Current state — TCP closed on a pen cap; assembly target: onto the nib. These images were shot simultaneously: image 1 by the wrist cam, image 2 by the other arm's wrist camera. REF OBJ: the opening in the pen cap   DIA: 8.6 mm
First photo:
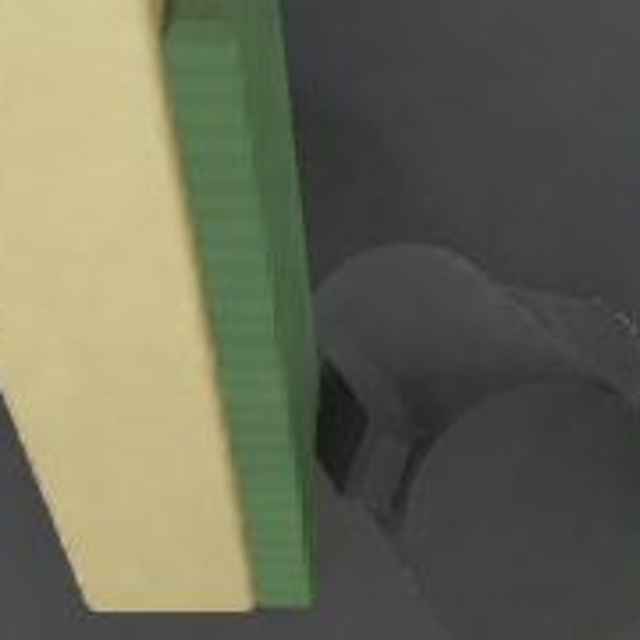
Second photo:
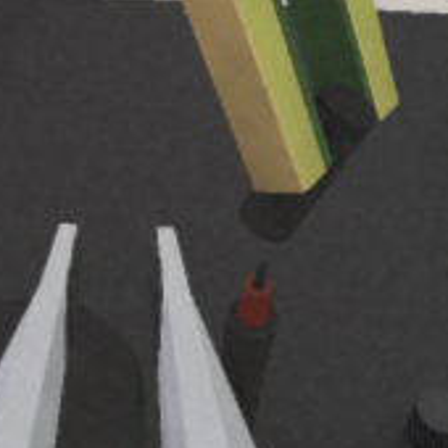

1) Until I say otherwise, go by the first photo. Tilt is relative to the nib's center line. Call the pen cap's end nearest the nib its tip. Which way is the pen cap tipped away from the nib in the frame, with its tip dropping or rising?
rising
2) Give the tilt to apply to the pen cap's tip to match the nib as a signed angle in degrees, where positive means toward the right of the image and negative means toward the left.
+20°
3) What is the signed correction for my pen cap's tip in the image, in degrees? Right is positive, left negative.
20°
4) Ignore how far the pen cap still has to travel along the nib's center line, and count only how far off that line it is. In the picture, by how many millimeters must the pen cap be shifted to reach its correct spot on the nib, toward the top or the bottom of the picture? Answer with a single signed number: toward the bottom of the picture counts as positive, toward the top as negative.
+1.3 mm
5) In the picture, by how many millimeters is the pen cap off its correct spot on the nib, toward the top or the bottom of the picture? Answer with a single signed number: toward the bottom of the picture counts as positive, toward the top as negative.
-1.3 mm
